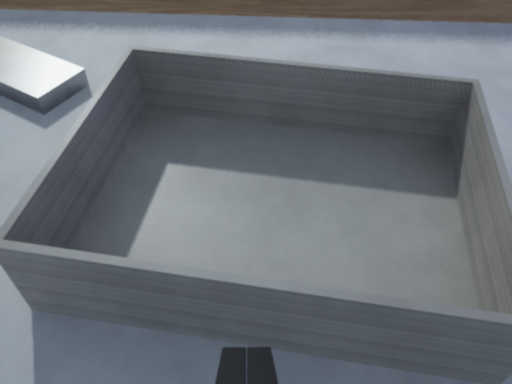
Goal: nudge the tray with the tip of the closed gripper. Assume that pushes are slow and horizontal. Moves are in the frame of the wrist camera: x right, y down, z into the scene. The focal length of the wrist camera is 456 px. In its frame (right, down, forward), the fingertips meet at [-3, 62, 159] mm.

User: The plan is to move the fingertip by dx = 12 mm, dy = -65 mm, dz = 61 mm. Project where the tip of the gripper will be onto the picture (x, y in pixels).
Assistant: [274, 185]

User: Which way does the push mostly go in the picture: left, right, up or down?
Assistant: up

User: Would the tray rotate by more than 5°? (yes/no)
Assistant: no
